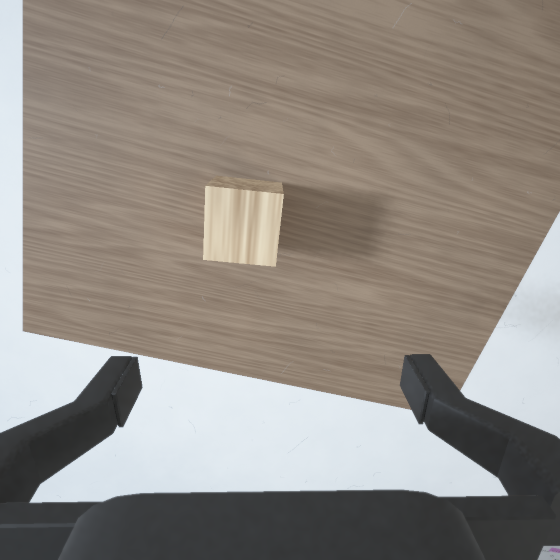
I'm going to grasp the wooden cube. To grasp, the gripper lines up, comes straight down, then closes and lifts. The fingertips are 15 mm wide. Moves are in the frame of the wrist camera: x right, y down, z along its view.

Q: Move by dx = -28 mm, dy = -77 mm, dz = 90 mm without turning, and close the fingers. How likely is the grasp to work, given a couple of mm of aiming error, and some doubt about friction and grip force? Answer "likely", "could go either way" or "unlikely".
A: likely

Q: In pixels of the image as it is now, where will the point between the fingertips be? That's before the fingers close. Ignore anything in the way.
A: [231, 217]

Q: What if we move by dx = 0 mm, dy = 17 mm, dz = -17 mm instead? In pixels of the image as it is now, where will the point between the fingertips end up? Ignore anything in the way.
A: [271, 430]

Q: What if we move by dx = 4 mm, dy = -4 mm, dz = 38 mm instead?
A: [281, 344]

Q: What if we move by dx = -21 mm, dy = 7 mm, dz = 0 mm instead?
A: [218, 387]

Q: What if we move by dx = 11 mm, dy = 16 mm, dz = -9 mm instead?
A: [300, 419]

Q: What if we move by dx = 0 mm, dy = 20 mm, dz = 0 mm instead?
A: [272, 421]

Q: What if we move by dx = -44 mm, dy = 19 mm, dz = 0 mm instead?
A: [162, 417]

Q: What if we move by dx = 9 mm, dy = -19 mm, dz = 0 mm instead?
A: [294, 322]

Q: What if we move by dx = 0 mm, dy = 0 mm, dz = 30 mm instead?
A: [273, 355]
